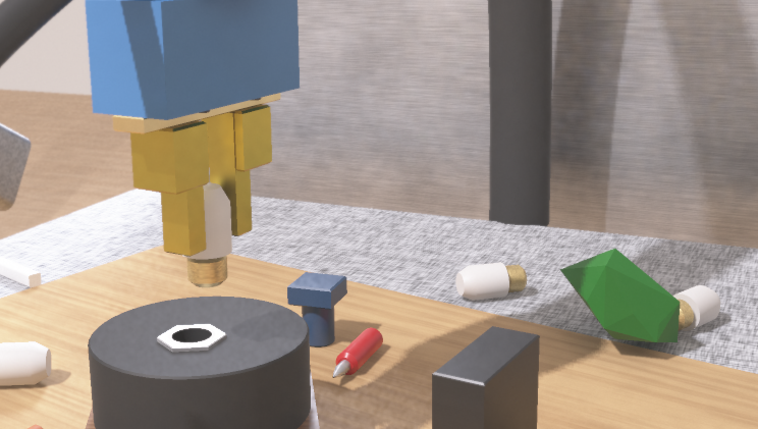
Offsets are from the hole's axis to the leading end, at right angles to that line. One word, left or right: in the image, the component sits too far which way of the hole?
right
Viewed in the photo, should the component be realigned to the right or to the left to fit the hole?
Left
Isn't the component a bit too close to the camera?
Yes
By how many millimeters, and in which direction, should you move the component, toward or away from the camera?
2.7 mm away from the camera
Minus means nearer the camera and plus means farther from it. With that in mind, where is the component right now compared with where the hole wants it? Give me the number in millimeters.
-2.7 mm
